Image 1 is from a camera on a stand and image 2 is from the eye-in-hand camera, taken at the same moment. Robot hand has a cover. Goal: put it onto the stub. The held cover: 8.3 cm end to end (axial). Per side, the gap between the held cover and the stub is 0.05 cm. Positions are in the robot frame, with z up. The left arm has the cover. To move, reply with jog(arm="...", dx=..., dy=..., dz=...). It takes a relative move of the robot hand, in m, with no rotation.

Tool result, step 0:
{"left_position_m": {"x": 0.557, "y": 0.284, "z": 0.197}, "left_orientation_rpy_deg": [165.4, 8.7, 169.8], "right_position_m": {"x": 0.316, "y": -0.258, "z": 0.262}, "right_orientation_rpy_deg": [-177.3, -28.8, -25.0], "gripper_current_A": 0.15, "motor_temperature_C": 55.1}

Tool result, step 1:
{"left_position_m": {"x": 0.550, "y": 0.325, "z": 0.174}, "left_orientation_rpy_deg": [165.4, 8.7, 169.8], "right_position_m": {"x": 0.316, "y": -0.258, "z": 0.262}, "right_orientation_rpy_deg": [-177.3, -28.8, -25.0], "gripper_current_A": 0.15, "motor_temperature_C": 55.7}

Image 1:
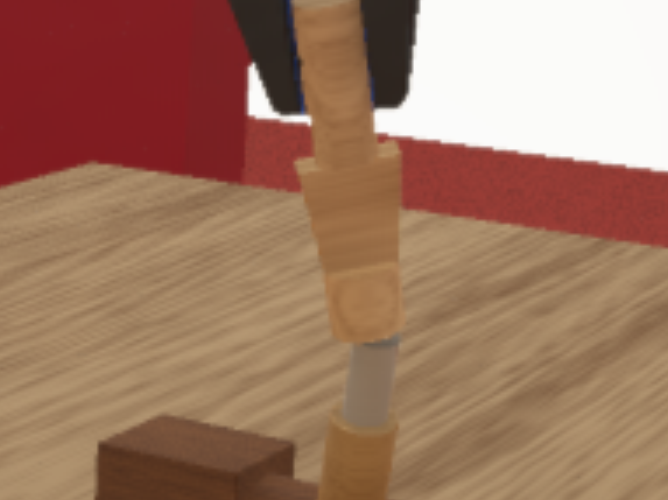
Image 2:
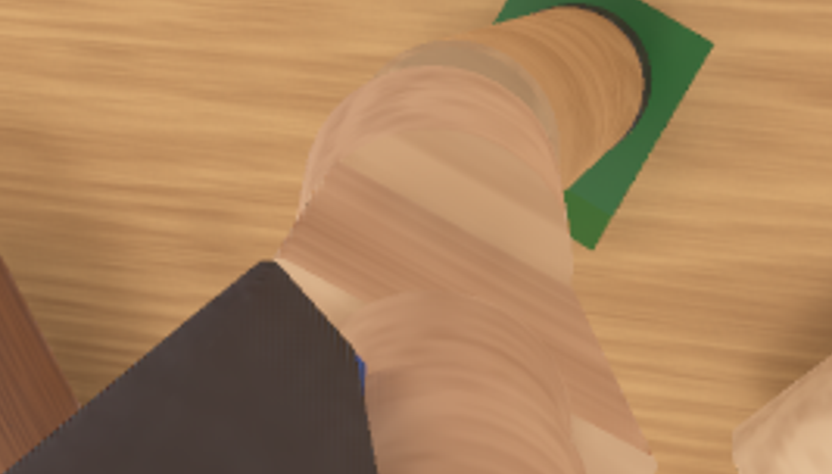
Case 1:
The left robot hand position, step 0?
{"x": 0.557, "y": 0.284, "z": 0.197}
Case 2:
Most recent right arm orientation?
[-177.3, -28.8, -25.0]
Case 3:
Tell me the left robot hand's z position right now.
0.174 m
